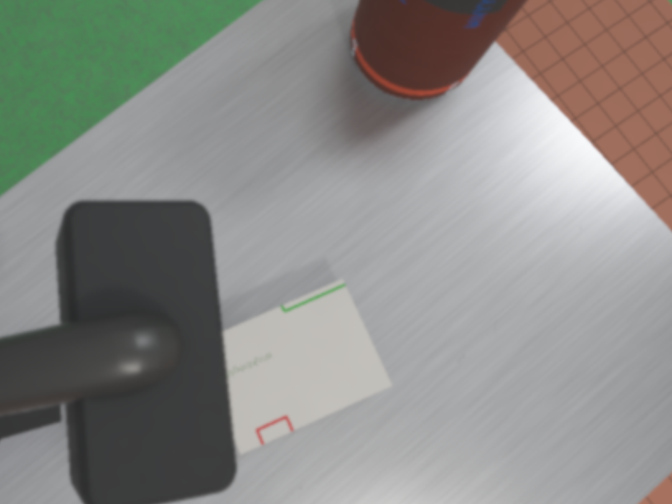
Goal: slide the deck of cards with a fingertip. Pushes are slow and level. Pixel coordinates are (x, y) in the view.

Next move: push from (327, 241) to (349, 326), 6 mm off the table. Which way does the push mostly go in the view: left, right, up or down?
down

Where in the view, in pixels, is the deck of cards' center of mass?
(291, 364)

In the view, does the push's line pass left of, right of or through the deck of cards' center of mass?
Right of it

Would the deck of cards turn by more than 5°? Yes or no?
Yes
